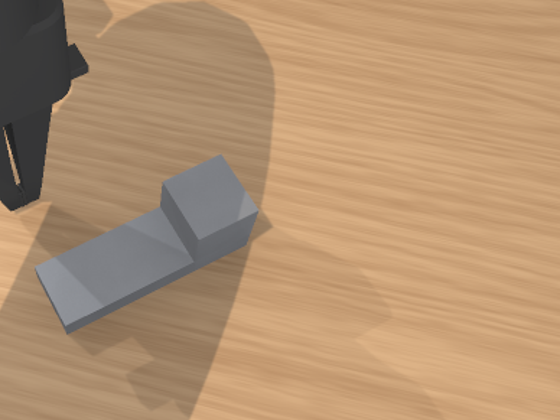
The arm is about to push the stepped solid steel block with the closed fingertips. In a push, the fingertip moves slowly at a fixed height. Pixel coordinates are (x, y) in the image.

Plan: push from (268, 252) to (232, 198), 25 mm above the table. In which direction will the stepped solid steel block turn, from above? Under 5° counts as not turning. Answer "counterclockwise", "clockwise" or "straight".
counterclockwise
